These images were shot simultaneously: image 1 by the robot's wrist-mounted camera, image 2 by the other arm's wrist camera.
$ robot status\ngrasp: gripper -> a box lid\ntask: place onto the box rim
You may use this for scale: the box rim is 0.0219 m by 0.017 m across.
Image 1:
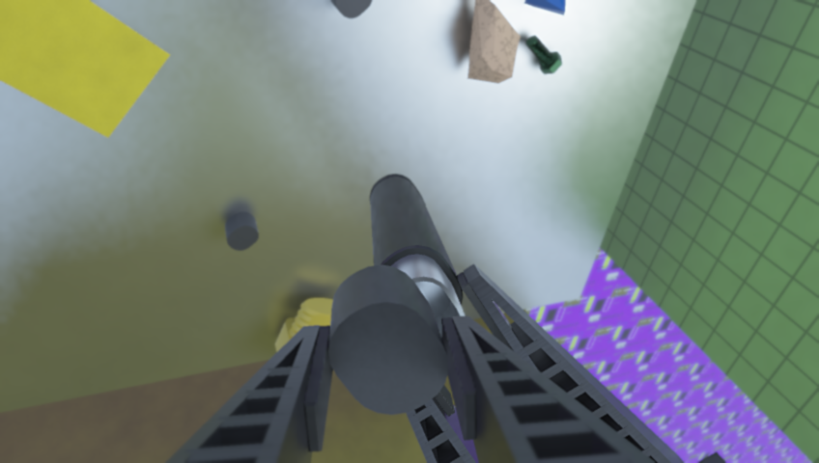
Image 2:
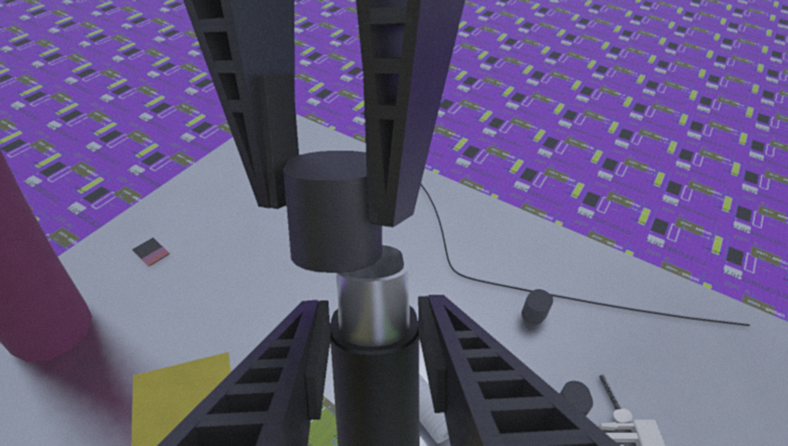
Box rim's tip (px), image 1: (426, 316)
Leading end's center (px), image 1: (383, 314)
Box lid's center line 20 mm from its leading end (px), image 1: (389, 356)
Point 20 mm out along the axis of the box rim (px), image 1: (436, 357)
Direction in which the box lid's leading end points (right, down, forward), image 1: [-0.10, -0.30, 0.95]
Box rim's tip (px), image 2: (372, 260)
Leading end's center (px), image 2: (337, 248)
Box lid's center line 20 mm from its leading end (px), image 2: (334, 171)
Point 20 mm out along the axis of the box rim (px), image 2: (368, 179)
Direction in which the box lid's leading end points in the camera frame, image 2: [0.00, 0.93, 0.36]
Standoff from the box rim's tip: 0.4 mm
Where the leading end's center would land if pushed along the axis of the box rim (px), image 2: (337, 250)
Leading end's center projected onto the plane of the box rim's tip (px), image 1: (383, 314)
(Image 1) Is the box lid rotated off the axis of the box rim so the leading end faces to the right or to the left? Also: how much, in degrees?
Left, 1°
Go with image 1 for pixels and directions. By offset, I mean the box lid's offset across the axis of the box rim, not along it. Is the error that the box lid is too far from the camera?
No
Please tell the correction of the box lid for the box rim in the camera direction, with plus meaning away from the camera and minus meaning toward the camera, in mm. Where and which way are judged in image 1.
+2.6 mm
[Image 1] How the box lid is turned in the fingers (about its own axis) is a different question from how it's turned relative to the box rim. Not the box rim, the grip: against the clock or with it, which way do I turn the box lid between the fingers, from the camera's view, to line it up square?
with
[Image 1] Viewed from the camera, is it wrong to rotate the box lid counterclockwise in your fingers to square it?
Yes
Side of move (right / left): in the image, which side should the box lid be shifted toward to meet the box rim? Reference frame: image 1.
Right
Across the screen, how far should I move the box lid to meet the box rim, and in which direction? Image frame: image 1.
10.5 mm to the right
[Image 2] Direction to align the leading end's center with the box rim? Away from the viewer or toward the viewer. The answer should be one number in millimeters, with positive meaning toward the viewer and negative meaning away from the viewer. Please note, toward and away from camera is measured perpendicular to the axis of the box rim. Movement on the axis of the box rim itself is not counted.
+7.1
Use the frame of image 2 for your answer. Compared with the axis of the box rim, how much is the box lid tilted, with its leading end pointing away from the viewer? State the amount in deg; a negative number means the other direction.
+1
